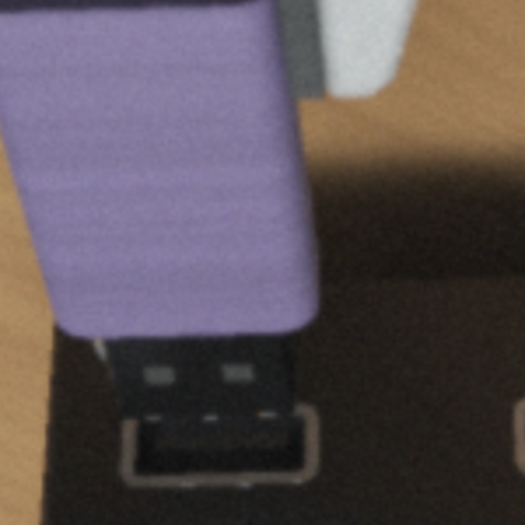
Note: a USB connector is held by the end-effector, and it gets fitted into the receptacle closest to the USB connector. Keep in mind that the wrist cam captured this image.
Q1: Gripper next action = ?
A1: It's lined up and straight, so slide it straight in.
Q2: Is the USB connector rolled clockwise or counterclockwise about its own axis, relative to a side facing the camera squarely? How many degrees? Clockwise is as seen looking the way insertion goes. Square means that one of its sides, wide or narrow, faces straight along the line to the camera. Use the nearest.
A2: clockwise, 11°
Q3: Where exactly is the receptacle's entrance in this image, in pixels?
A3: [220, 445]
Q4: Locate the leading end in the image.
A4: [209, 391]
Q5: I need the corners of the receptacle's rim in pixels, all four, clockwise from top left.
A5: [135, 419], [306, 414], [305, 471], [132, 477]
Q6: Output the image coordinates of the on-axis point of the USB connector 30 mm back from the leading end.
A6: [151, 115]
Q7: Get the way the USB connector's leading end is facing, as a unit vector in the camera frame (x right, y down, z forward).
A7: [0.00, 0.48, 0.87]
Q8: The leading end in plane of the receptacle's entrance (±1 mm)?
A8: no
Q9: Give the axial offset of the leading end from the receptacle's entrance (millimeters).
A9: 7.0 mm
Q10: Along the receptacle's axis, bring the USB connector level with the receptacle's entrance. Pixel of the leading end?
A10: [220, 444]
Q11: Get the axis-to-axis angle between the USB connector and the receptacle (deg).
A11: 0°
